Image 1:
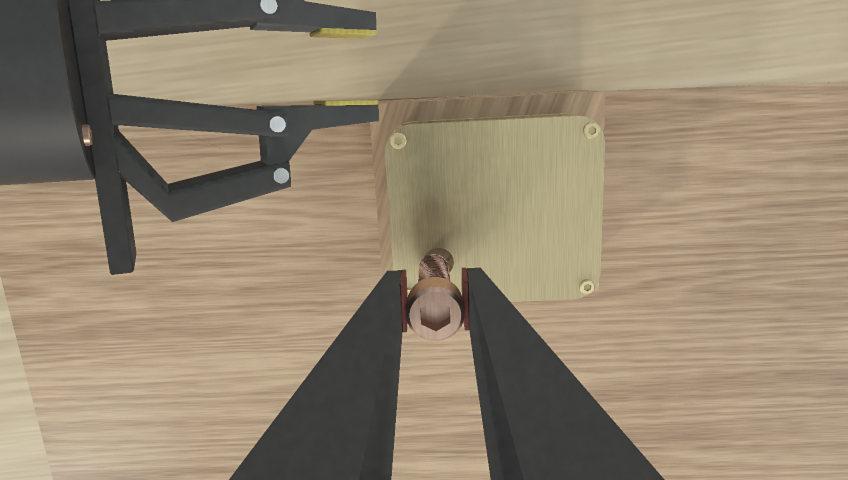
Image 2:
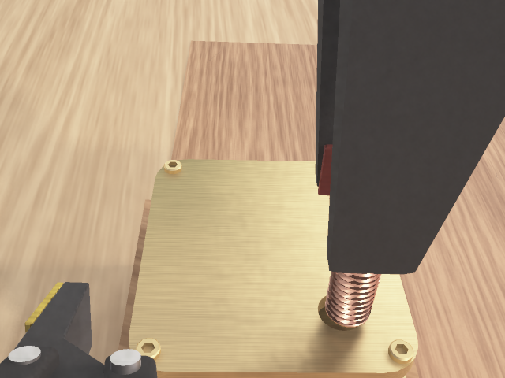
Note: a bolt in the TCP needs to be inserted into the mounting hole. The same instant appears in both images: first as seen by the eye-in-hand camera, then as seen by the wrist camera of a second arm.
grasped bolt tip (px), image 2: (347, 309)
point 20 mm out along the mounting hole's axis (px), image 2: (352, 259)
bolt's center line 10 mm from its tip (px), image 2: (353, 284)
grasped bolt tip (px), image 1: (433, 267)
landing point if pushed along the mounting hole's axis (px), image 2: (345, 317)
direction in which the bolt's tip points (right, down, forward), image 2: [-0.04, 0.77, 0.64]
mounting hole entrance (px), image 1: (438, 262)
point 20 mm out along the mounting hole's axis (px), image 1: (439, 279)
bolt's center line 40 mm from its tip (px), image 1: (435, 307)
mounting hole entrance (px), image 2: (341, 311)
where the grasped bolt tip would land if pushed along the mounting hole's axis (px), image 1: (433, 264)
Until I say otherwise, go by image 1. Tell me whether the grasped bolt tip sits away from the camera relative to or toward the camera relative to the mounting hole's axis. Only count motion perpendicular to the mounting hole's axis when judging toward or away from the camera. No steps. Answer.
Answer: away
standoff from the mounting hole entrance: 3.3 mm
